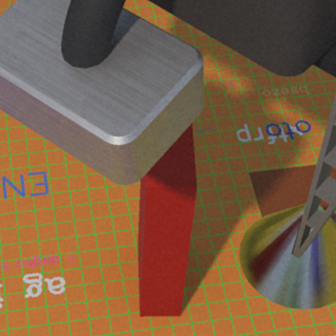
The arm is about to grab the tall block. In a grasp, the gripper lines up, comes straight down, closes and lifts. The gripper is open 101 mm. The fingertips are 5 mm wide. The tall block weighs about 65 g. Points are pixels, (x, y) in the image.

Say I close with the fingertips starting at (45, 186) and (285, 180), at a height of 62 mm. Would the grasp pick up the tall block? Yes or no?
Yes
